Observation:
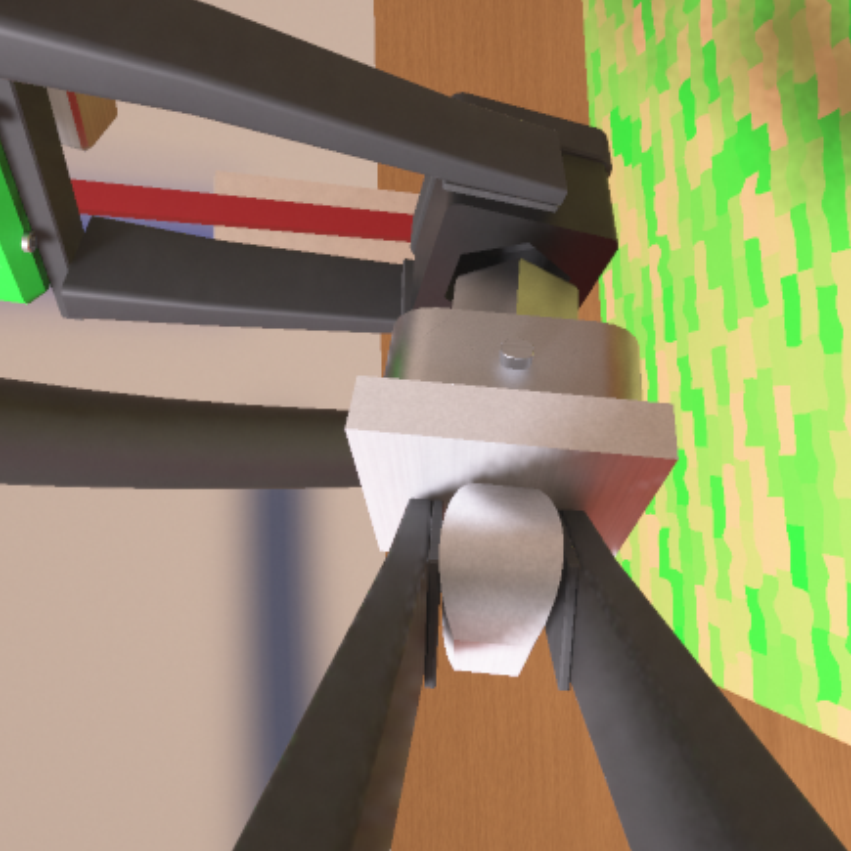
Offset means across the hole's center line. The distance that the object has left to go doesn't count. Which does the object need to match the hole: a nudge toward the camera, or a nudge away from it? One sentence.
It needs a nudge away from the camera.
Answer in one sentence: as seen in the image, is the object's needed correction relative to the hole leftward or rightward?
Its needed correction is leftward.
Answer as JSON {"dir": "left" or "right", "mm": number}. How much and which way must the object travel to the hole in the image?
{"dir": "left", "mm": 1.9}
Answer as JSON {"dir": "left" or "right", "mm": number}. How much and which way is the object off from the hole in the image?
{"dir": "right", "mm": 1.9}
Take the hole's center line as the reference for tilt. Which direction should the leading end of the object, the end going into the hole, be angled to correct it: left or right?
left
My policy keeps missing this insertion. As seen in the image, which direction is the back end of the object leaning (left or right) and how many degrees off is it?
Left, 5 degrees
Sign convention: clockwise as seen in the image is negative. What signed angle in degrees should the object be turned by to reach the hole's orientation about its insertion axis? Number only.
-15
